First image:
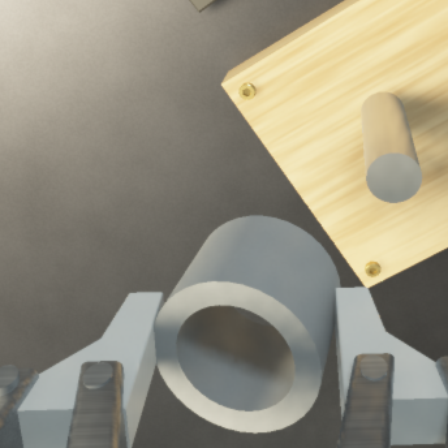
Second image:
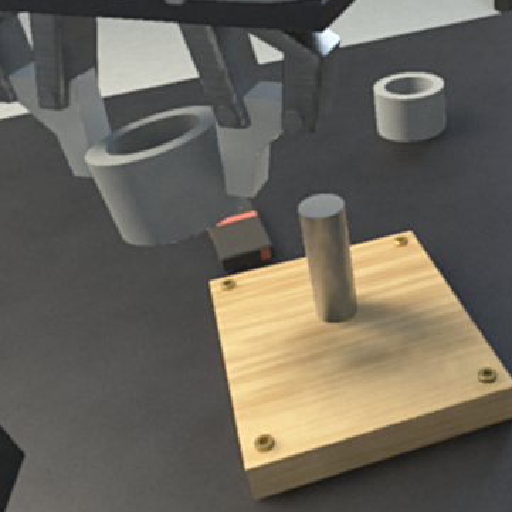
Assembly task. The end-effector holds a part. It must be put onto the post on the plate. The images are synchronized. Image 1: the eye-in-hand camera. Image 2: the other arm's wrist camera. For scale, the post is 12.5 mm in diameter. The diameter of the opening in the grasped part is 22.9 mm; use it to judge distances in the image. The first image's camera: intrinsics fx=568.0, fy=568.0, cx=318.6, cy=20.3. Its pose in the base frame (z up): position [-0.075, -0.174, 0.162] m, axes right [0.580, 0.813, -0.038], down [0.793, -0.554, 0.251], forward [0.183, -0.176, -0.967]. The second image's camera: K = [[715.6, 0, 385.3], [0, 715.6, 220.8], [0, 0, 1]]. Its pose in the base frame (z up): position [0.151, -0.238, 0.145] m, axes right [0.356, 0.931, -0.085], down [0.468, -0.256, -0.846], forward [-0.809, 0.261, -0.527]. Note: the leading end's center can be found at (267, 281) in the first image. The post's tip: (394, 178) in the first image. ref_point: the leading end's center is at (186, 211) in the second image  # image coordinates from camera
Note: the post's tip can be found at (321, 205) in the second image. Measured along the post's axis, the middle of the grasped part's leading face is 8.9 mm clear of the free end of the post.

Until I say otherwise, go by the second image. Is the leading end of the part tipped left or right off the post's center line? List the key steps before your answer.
Leading end at (186, 211)
20 mm back along its center line: (155, 139)
If it were straight, that would be at (166, 139)
The difference has a component of 11.6 px left
At about 4.36 px/mm, that's 11.6 / 4.36 = 2.7 mm
Its back end leans asin(2.7 / 20) = 8° that way, so its leading end points right
Answer: right

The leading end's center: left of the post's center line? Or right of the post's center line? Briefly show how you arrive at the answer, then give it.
Leading end at (186, 211), post at (321, 205)
Gap along the axis ≈ 8.9 mm
Pushed straight on, it lands at (194, 240)
Its miss has a component of 131.4 px left
Scale that way ≈ 3.84 px/mm
Offset = 131.4 / 3.84 = 34.2 mm
Answer: left

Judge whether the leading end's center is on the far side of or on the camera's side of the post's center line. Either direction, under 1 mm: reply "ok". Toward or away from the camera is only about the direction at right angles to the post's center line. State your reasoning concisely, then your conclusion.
The second image: leading end at (186, 211), post at (321, 205)
The first image: leading end at (267, 281), post at (394, 178)
Let g be the gap along the axis, d the offset away from the second image's camera, and s the offset to the right in the second image
s ≈ -34.2 mm
In the second image it looks 3.7 mm out along the axis: 0.87 g + 0.5 d + 0.05 s = 3.7
In the first image it looks 17.6 mm out along the axis: 0.51 g - 0.82 d - 0.28 s = 17.6
Solving: g = 8.7 mm, d = -4.4 mm
Answer: camera's side

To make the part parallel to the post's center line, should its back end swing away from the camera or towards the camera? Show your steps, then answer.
Leading end at (186, 211)
20 mm back along its center line: (155, 139)
If it were straight, that would be at (166, 139)
The difference has a component of 3.2 px away from the camera
At about 1.68 px/mm, that's 3.2 / 1.68 = 1.9 mm
Its back end leans asin(1.9 / 20) = 5° that way, so its leading end points towards the camera
Answer: towards
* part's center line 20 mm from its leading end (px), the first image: (236, 353)
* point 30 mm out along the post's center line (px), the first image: (409, 268)
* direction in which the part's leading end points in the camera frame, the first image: [0.20, -0.23, 0.95]
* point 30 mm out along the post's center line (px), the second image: (305, 102)
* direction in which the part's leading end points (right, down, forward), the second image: [0.24, 0.85, 0.46]
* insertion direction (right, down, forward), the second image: [0.08, 0.85, 0.53]
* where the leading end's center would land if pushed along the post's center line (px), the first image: (272, 255)

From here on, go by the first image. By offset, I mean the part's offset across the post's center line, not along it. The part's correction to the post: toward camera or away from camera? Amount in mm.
Toward camera, 21.2 mm.
